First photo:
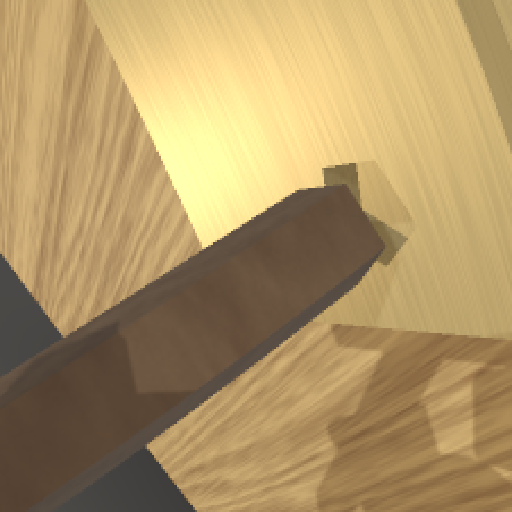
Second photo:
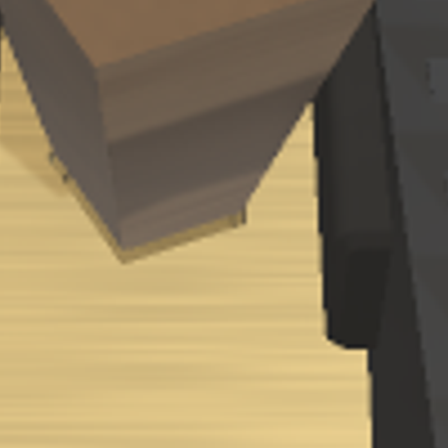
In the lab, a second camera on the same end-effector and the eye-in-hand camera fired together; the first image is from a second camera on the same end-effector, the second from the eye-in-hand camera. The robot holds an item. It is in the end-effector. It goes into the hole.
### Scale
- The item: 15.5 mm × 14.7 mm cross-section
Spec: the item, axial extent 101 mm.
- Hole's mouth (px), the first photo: [365, 211]
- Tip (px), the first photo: [338, 231]
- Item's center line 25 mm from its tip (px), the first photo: [202, 326]
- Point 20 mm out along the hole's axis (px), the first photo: [268, 280]
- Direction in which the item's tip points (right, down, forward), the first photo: [0.78, -0.49, 0.38]
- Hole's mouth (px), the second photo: [157, 157]
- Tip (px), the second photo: [156, 149]
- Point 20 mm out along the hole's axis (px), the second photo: [158, 130]
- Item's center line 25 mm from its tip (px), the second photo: [159, 110]
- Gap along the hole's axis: 6.2 mm
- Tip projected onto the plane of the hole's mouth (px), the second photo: [156, 156]
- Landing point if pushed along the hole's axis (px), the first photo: [365, 211]
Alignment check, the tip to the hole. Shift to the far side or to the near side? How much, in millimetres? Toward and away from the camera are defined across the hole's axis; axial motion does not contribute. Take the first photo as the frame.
0.1 mm to the near side
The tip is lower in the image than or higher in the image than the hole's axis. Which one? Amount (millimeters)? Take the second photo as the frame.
0.1 mm higher
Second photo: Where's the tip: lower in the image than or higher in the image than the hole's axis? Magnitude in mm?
0.1 mm higher
